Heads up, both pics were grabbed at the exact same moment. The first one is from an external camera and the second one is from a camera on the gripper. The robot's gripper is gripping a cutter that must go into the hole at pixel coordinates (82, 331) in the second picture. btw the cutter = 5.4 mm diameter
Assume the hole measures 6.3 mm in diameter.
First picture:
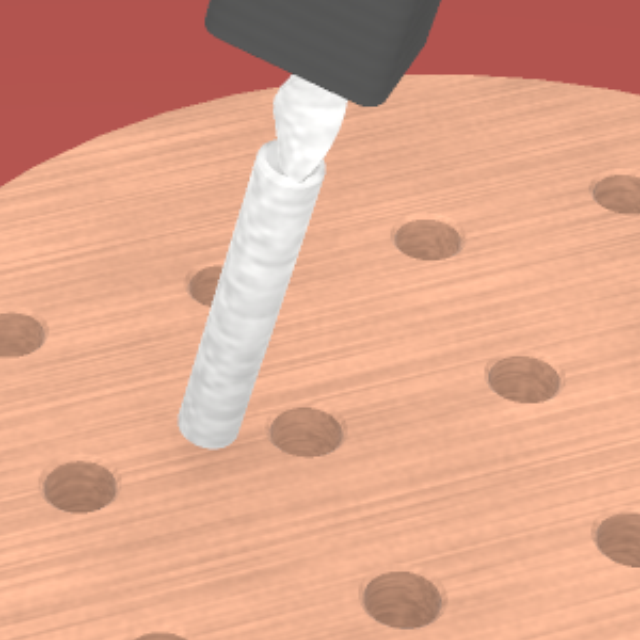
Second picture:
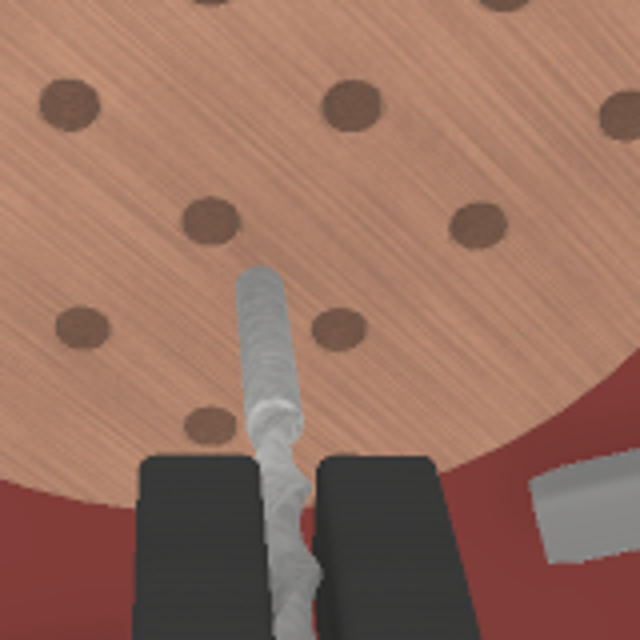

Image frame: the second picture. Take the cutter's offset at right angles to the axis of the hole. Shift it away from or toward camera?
Away

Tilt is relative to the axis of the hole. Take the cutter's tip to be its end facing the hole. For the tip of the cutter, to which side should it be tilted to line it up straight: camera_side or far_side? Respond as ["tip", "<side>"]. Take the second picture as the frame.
["tip", "camera_side"]

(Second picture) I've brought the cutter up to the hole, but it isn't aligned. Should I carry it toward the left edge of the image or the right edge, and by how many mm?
The left edge, 19.6 mm

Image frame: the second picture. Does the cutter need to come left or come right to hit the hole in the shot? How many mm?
Left, 19.6 mm

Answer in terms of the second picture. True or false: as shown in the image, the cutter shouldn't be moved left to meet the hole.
False
